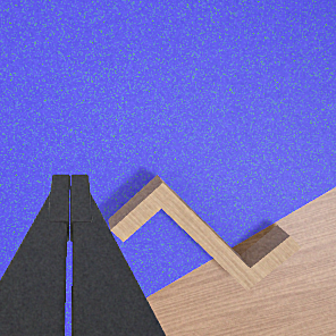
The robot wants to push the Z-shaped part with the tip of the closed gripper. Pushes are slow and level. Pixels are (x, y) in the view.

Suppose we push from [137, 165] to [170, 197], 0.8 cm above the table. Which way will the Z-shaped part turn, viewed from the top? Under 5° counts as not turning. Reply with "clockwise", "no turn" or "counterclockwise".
no turn
